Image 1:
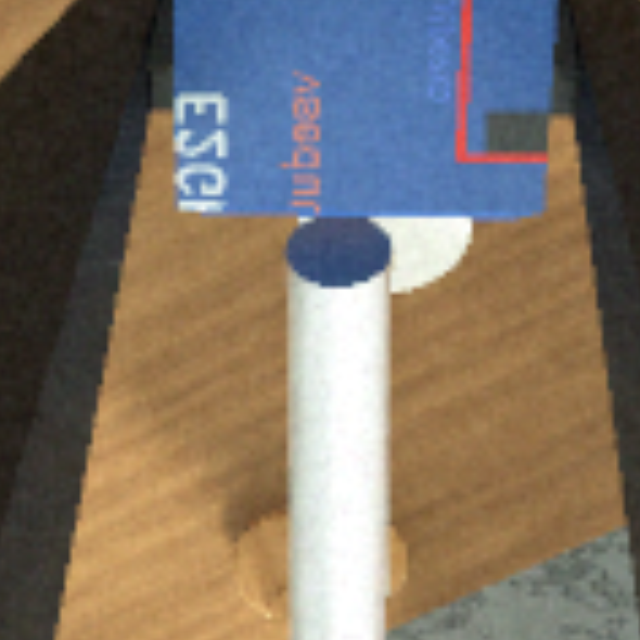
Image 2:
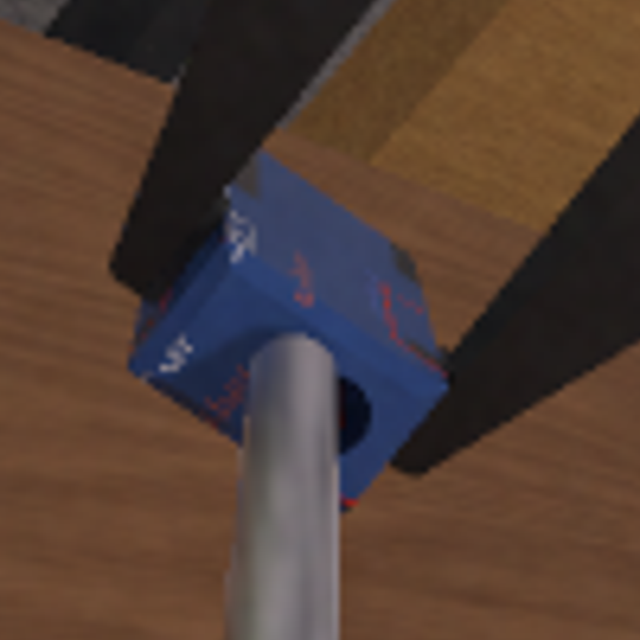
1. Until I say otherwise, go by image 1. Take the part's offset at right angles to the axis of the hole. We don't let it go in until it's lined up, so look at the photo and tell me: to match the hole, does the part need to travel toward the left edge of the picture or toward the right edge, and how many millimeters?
Toward the right edge, 6.9 mm
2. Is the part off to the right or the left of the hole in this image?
The left
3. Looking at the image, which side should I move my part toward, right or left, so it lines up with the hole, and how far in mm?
Right, 6.9 mm
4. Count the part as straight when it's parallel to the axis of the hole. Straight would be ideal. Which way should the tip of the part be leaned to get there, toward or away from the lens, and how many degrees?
Away from the lens, 4°
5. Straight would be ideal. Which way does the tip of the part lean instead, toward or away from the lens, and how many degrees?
Toward the lens, 4°
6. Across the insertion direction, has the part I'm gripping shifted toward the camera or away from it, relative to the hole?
It has shifted toward the camera.
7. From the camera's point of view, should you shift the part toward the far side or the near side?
The far side
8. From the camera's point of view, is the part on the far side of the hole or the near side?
The near side
